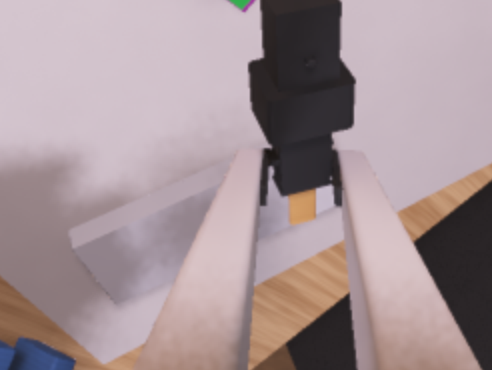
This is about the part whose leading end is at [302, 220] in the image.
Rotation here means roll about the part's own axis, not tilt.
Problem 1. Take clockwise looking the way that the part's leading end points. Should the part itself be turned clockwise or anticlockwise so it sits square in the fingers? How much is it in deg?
19° clockwise
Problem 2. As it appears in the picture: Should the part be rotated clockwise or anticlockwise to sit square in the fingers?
clockwise
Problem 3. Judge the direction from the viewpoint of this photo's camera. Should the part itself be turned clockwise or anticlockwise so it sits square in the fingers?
clockwise
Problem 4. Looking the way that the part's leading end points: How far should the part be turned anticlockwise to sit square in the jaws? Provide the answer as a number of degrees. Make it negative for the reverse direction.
-19
